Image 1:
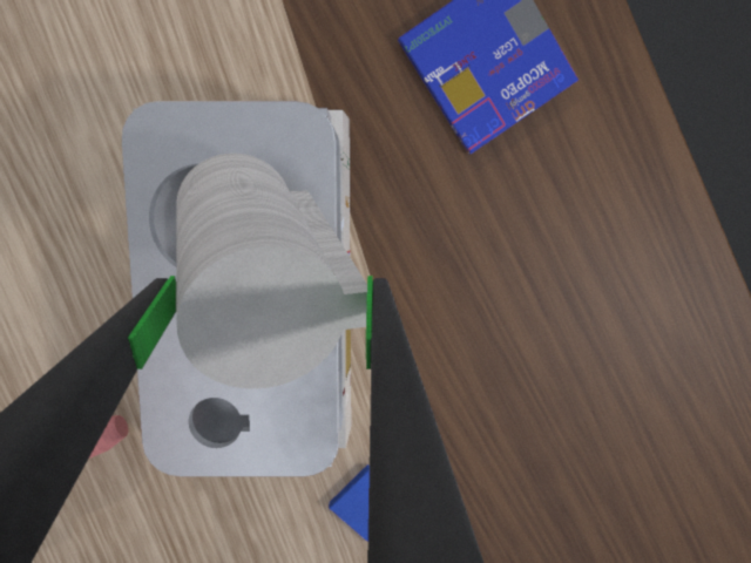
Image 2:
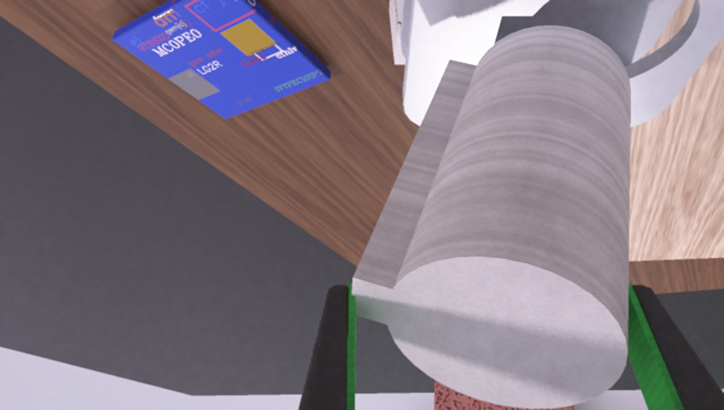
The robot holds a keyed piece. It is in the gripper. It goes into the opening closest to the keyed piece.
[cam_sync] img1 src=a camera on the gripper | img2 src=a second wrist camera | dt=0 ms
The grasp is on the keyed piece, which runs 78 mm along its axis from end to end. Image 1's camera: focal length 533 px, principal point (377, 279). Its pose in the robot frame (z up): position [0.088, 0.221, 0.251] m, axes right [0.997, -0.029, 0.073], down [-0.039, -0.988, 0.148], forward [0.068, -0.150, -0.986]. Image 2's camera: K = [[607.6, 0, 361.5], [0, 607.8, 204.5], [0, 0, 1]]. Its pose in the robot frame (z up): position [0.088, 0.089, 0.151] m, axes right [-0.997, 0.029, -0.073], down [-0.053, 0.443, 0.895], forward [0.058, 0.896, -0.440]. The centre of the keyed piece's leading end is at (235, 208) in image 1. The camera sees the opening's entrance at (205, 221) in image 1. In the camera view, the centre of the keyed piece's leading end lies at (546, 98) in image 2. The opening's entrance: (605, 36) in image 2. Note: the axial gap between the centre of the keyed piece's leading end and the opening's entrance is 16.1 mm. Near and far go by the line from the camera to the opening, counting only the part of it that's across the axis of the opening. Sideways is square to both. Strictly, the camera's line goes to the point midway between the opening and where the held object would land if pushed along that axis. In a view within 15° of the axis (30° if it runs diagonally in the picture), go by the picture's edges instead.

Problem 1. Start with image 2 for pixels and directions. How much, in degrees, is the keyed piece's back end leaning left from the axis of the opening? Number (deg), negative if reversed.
9
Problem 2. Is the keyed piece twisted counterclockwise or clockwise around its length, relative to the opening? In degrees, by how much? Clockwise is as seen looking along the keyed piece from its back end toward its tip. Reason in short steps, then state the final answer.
Across its tip, its midline runs from (458, 78) to (639, 119)
Matched to the opening, that would run from (458, 78) to (639, 119)
So it's rolled about 0°
Answer: 0°
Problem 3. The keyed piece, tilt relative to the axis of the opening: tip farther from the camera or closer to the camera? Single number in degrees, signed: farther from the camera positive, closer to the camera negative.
26
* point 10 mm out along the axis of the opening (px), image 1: (197, 222)
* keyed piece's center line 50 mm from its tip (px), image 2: (520, 228)
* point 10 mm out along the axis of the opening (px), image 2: (612, 66)
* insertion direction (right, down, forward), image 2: [0.00, -0.90, 0.44]
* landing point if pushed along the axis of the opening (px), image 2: (538, 49)
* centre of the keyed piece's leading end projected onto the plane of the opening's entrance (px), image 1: (246, 207)
